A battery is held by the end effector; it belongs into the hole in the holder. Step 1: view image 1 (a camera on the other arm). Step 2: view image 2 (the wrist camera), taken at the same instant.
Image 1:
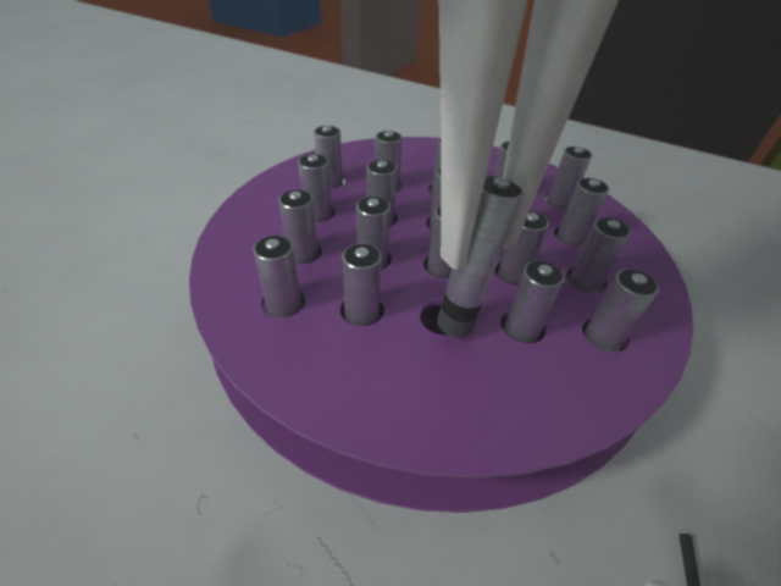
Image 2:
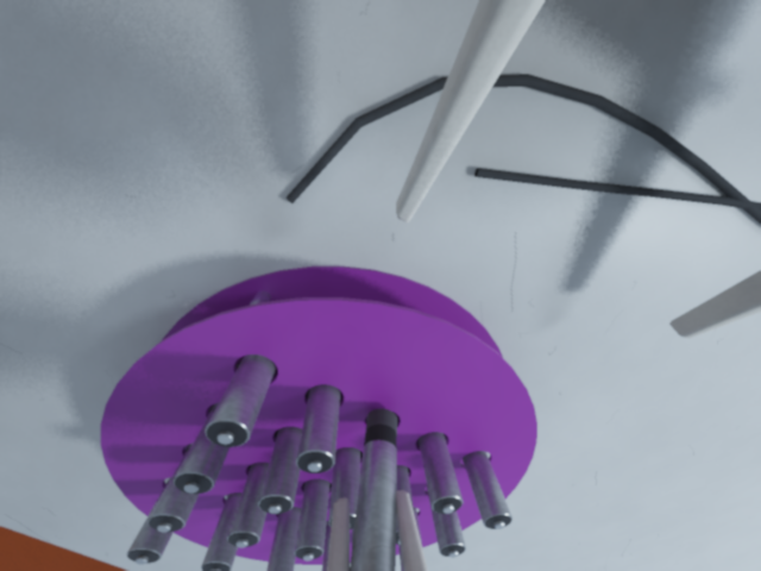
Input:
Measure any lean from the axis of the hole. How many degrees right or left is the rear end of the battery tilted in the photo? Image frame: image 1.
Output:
4° right.

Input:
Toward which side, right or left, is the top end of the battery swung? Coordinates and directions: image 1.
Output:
right

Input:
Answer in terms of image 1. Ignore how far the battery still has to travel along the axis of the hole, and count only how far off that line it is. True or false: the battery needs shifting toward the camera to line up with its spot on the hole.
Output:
False

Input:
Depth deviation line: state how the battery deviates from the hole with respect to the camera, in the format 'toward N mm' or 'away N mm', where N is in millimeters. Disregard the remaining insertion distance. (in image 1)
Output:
toward 3.9 mm

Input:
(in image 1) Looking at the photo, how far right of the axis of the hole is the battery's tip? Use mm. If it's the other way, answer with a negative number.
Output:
4.0

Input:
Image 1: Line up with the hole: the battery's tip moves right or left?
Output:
left

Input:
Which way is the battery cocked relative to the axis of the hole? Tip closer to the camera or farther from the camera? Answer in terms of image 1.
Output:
closer

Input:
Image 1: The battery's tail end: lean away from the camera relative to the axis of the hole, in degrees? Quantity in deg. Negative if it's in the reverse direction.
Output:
6
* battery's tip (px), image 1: (454, 325)
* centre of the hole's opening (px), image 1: (442, 317)
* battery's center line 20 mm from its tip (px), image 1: (472, 270)
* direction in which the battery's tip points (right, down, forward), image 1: [-0.14, 0.76, 0.64]
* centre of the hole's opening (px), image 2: (382, 422)
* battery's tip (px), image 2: (382, 417)
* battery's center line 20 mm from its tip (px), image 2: (378, 479)
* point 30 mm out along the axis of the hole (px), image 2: (390, 521)
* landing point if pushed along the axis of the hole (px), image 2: (381, 412)
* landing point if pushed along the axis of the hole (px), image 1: (453, 329)

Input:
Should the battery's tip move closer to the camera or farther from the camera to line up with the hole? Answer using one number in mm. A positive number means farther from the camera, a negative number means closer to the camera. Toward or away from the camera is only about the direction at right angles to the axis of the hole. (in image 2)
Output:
5.6

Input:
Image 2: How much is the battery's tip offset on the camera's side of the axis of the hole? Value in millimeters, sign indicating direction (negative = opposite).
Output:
5.6
